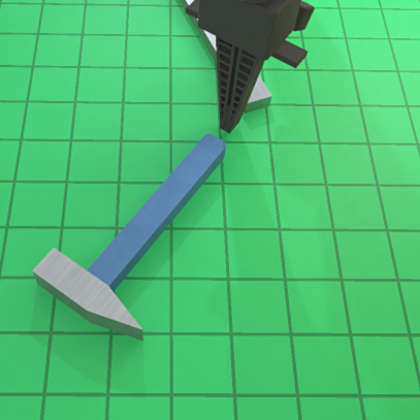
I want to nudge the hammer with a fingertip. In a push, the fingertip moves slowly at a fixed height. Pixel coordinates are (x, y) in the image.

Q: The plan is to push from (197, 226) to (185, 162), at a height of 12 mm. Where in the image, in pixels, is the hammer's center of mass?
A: (92, 283)

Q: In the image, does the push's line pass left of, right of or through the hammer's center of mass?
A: Right of it

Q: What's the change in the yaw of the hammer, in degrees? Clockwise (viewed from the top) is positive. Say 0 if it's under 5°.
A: -12
